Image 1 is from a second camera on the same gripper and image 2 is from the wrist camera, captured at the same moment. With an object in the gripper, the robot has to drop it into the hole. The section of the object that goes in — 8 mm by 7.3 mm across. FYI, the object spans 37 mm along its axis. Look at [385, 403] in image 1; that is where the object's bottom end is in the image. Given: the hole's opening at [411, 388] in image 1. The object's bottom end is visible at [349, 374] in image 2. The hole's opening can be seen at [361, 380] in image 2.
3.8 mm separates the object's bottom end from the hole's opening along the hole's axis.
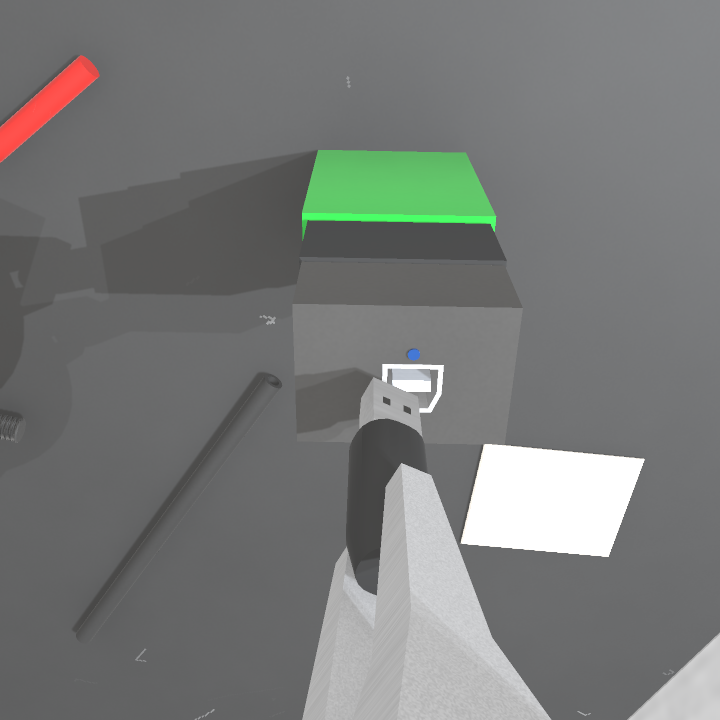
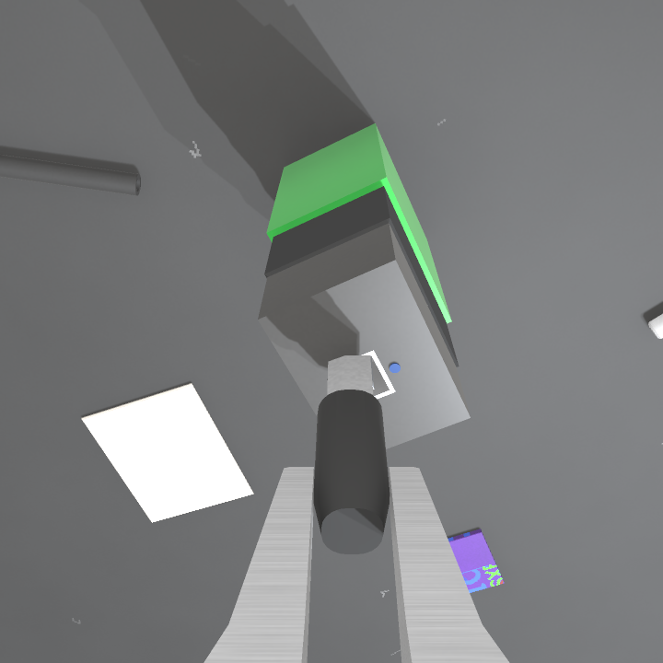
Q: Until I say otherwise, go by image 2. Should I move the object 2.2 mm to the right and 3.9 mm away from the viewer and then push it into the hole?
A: Not yet. Turn the object 26° anticlockwise, as seen from its back end. Then make that move, and guide it straight in.
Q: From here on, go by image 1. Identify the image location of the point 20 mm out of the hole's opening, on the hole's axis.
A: [418, 462]
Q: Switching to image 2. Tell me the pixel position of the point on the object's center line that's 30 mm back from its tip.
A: [351, 493]
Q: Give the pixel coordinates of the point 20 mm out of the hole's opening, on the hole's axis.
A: [365, 450]
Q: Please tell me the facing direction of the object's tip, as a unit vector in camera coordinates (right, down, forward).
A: [0.00, -0.49, 0.87]
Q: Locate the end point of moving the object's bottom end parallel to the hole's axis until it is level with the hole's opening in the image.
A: [348, 362]
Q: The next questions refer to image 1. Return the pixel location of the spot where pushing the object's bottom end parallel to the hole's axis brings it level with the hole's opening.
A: [384, 390]
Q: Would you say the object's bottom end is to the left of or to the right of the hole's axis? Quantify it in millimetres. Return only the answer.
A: left, 4.5 mm
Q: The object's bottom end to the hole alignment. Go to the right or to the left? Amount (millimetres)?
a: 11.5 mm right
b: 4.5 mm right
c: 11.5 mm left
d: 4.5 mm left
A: b
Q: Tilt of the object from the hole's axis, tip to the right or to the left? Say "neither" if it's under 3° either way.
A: neither
